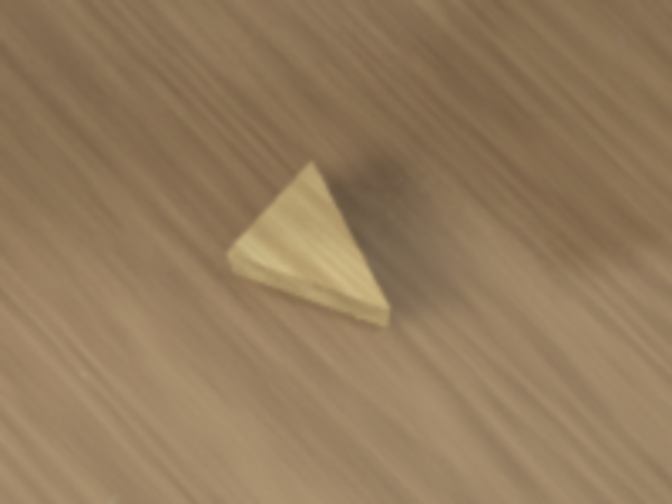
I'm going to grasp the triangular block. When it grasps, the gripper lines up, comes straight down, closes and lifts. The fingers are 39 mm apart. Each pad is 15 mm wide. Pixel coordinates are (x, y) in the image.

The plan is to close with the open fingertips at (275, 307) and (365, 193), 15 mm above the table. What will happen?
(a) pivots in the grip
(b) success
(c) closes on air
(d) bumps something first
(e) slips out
b
